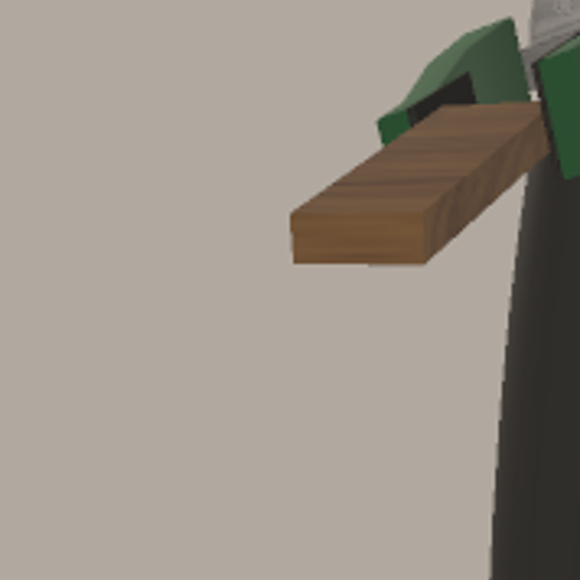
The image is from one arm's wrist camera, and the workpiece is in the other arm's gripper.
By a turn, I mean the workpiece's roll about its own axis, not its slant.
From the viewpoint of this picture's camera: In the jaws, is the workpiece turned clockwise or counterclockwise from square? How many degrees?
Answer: 15 deg clockwise
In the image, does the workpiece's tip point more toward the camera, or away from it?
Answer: toward
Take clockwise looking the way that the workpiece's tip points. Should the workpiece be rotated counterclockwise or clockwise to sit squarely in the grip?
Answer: clockwise
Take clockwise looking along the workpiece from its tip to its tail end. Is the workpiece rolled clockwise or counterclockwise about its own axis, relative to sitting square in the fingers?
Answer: clockwise
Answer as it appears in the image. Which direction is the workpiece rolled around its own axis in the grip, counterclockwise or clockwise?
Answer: clockwise
